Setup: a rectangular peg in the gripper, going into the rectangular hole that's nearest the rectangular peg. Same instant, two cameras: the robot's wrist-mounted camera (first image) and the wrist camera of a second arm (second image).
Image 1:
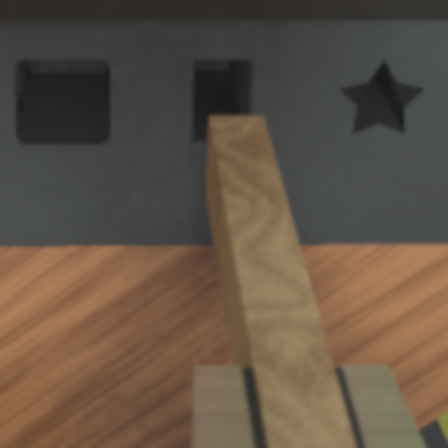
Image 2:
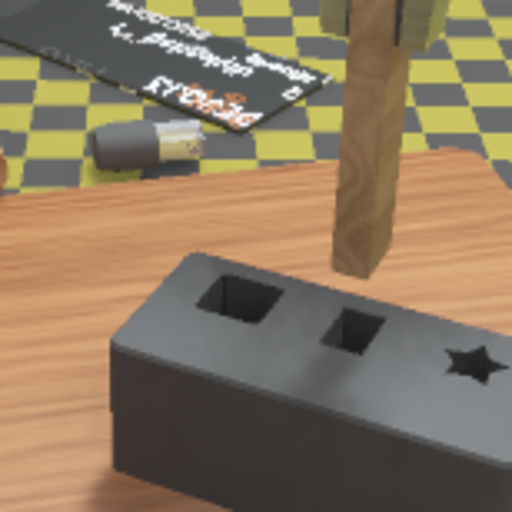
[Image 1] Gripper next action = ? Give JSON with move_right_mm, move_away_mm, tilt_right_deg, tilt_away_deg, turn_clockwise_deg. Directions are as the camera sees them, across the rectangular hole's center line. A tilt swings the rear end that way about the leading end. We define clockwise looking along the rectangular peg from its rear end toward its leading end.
{"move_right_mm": 0.0, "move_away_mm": 0.4, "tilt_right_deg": 1, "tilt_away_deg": -1, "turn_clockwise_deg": 0}
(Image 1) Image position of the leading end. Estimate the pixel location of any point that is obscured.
(234, 153)
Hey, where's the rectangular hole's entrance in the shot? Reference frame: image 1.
(222, 101)
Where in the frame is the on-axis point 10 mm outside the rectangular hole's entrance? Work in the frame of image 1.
(228, 130)
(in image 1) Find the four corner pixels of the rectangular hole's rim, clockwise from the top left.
(194, 61), (252, 60), (248, 141), (192, 142)
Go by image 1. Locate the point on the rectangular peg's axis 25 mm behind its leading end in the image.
(254, 250)
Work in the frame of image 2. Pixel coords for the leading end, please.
(360, 261)
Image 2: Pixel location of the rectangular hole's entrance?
(353, 330)
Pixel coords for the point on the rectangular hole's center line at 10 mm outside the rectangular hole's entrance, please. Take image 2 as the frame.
(357, 293)
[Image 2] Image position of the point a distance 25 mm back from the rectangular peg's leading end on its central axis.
(369, 161)
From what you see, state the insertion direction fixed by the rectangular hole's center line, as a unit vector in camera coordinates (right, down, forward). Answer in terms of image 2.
[0.00, 0.79, 0.61]
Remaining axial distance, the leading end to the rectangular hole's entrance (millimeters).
18.2 mm
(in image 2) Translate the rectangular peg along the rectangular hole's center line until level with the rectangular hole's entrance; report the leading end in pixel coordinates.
(353, 329)
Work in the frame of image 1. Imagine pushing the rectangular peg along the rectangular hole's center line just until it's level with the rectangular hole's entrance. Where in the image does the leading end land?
(221, 99)
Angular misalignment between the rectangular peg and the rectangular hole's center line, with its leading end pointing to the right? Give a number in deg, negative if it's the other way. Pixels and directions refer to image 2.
1
